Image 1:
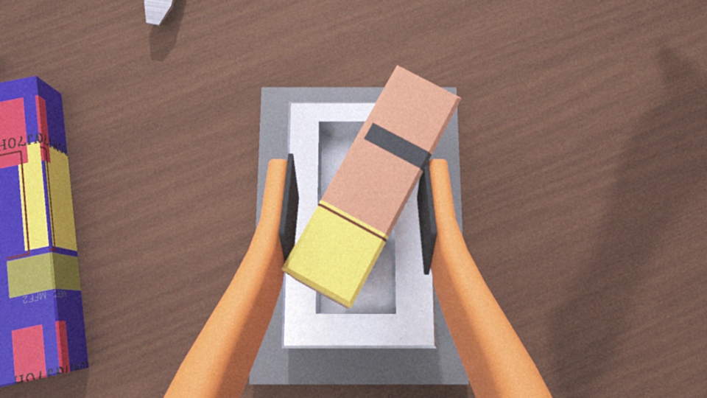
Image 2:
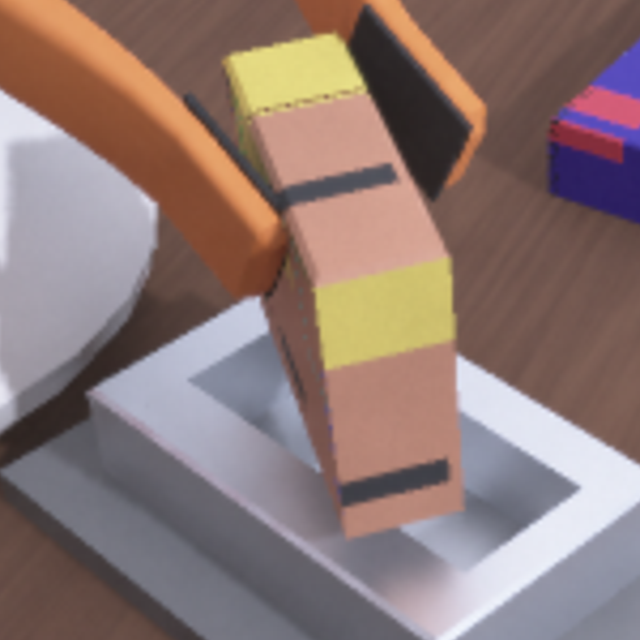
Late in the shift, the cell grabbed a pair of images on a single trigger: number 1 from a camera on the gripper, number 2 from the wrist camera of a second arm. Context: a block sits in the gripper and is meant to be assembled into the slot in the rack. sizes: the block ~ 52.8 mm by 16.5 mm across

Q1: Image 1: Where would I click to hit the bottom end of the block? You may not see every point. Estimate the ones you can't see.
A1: [364, 214]
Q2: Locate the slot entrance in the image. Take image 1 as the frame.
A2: [355, 213]
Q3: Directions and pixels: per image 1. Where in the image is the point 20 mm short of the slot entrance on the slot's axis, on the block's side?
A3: [355, 200]
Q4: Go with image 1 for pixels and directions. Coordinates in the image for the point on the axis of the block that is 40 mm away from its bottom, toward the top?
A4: [374, 182]
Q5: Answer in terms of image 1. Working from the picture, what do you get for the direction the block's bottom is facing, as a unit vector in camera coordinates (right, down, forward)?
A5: [-0.04, 0.21, 0.98]
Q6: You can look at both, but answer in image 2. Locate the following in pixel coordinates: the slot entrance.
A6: [377, 431]
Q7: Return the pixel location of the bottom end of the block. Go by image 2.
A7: [356, 406]
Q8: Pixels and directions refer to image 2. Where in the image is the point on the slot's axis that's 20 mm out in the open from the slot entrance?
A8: [370, 320]
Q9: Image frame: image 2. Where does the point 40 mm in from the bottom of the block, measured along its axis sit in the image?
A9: [329, 166]
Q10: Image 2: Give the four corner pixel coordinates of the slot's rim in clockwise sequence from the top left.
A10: [186, 379], [303, 310], [583, 488], [464, 573]
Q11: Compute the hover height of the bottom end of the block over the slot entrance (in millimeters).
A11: 6 mm
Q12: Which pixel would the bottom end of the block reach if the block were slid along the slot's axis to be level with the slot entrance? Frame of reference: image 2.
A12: [358, 436]
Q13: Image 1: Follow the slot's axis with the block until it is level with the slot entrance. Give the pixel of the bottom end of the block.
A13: [364, 217]
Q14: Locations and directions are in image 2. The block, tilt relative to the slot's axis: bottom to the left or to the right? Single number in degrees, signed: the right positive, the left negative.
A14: 2
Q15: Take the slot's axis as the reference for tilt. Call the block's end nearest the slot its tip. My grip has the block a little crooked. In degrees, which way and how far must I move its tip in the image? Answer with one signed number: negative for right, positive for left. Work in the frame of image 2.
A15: 2°
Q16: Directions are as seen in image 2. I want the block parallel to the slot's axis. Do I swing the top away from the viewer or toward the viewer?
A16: Away
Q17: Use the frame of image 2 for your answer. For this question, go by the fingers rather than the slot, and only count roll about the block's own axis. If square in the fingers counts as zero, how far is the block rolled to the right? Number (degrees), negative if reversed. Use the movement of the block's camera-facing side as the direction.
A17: -28
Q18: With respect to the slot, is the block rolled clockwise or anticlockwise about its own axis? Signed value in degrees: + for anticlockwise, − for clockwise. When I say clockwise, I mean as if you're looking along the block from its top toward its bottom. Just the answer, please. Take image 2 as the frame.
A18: -28
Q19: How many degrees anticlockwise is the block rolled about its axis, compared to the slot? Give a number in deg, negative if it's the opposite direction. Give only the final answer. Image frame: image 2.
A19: -28
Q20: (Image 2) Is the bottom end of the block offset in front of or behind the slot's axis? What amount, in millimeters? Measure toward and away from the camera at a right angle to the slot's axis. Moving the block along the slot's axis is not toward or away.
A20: In front, 1 mm
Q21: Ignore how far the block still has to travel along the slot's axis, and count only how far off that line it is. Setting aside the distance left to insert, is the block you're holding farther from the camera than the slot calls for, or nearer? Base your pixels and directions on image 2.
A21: Nearer
